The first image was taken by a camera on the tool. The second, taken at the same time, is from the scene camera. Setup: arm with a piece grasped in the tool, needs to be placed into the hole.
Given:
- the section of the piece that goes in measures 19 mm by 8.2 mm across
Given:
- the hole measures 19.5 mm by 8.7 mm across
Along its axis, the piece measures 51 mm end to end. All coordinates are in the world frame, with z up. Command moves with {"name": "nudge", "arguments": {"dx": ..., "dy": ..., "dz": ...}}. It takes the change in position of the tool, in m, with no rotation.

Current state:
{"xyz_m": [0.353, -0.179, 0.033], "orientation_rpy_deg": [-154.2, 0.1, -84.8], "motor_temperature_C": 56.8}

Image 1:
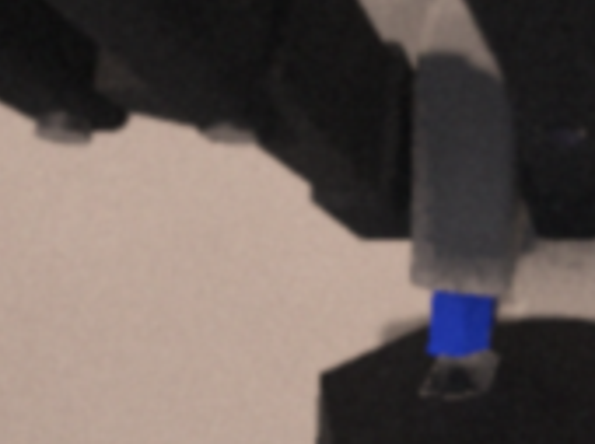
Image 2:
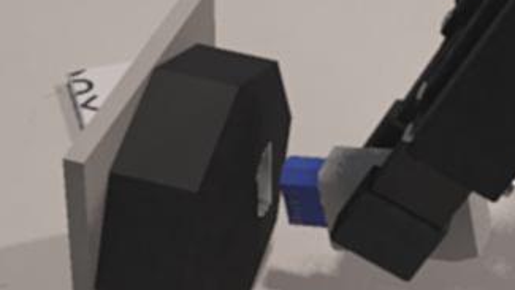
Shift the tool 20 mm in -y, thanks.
{"name": "nudge", "arguments": {"dx": 0.000, "dy": -0.020, "dz": 0.000}}
